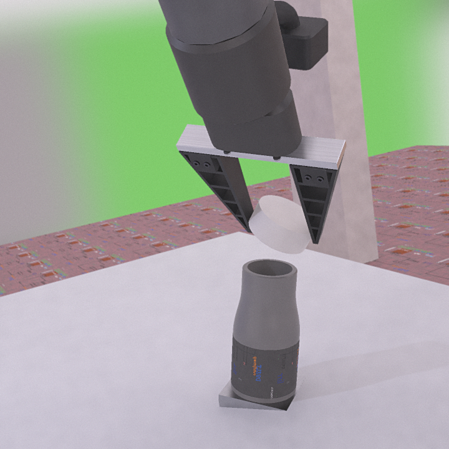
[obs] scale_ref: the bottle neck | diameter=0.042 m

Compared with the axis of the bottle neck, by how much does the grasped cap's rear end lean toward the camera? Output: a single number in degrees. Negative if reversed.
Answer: 12
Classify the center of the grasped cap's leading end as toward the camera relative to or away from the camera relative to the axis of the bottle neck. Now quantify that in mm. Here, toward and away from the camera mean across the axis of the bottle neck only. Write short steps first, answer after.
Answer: Leading end at (277, 234), bottle neck at (269, 267)
Gap along the axis ≈ 27.6 mm
Pushed straight on, it lands at (275, 269)
Its miss has a component of 1.1 px toward the camera
Scale that way ≈ 0.45 px/mm
Offset = 1.1 / 0.45 = 2.4 mm
So: 2.4 mm toward
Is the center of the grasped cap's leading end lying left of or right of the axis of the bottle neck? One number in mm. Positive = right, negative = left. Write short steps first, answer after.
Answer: Leading end at (277, 234), bottle neck at (269, 267)
Gap along the axis ≈ 27.6 mm
Pushed straight on, it lands at (275, 269)
Its miss has a component of 5.3 px right
Scale that way ≈ 1.32 px/mm
Offset = 5.3 / 1.32 = 4.0 mm
So: 4.0
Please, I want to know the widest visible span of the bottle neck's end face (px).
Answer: 53
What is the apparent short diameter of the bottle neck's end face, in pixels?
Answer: 18
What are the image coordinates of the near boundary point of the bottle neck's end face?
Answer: (269, 277)
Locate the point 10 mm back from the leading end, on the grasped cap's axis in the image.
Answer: (282, 223)
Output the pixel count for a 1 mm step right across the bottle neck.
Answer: 1.3
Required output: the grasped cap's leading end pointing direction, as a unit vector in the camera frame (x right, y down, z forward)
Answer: [-0.39, 0.79, 0.48]
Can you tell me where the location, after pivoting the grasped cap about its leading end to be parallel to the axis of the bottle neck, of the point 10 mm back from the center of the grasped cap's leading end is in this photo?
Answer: (277, 221)
